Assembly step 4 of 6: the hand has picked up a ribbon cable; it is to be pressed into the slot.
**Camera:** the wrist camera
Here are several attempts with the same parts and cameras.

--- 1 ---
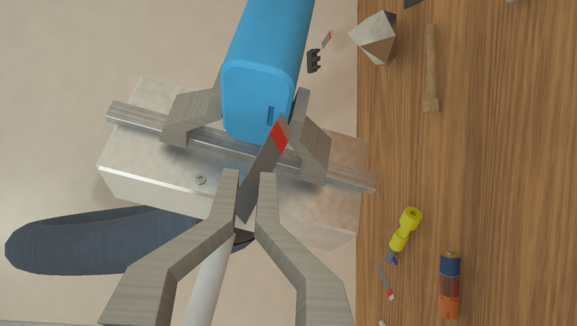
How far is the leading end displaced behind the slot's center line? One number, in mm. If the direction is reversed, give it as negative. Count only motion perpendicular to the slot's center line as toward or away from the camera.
0

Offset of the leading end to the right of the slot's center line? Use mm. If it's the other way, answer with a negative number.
6
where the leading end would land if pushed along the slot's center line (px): (286, 121)

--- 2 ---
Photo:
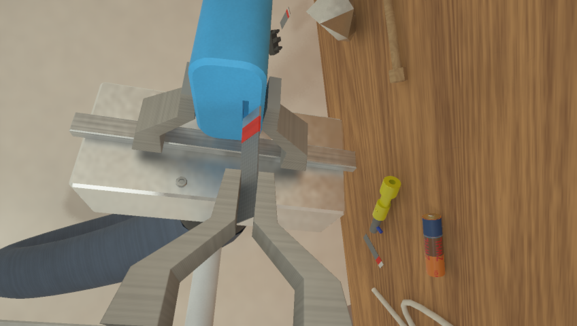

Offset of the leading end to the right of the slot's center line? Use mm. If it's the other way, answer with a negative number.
2
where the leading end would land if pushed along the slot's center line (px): (251, 112)

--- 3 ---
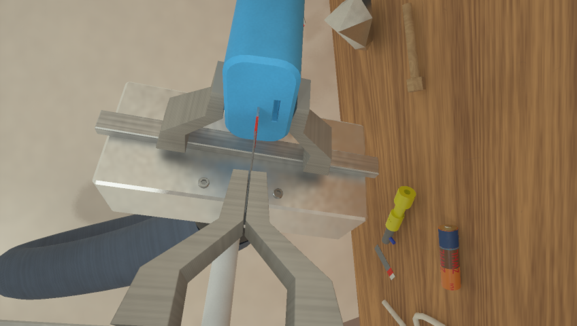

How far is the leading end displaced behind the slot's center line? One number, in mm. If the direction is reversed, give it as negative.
4

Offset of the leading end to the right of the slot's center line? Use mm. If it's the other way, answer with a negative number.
-6
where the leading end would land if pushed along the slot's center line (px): (257, 115)

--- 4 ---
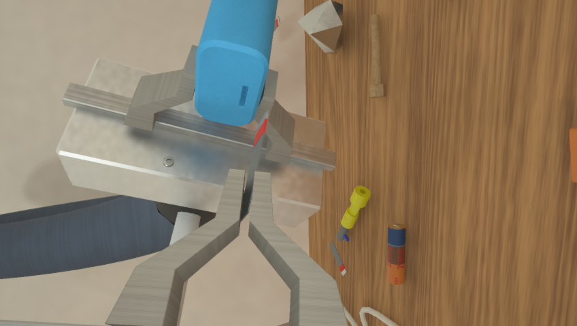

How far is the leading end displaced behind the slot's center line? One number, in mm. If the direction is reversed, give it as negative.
-3

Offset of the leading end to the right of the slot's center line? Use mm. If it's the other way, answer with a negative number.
8
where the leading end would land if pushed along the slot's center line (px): (266, 96)

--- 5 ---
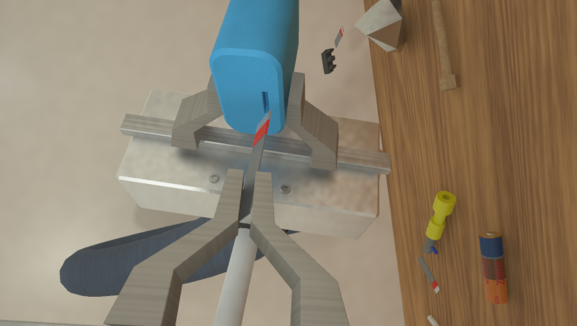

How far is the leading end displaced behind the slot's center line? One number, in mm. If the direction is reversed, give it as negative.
1

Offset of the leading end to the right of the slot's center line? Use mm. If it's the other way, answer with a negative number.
0
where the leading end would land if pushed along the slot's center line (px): (266, 106)

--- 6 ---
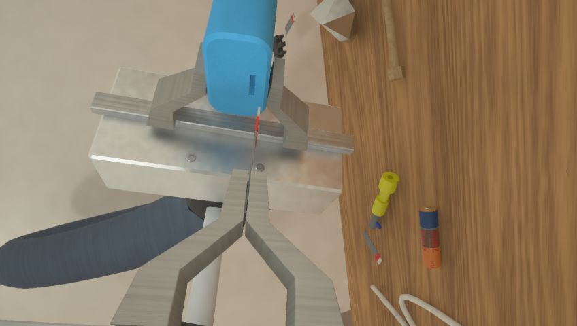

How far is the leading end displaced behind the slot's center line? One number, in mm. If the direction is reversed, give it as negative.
-4

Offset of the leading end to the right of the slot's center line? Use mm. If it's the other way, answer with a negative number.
3
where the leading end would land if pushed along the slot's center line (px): (262, 80)

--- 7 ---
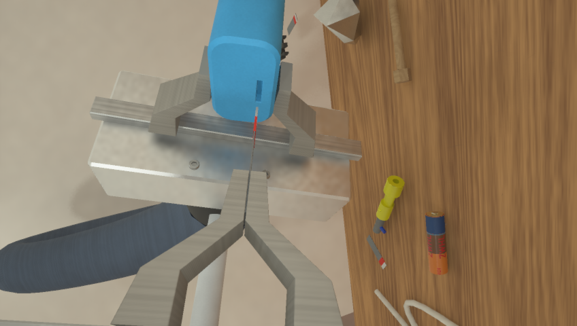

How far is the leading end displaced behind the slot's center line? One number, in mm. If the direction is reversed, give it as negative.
0

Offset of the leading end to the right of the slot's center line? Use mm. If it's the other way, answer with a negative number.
0
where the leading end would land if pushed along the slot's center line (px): (259, 91)

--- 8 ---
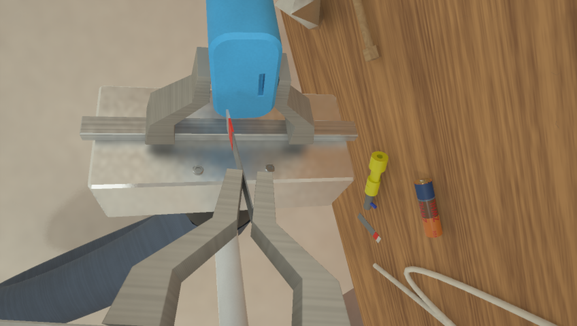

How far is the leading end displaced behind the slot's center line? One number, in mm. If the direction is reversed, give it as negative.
2

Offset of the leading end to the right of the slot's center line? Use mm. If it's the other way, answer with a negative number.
-14
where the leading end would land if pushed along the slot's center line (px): (225, 93)
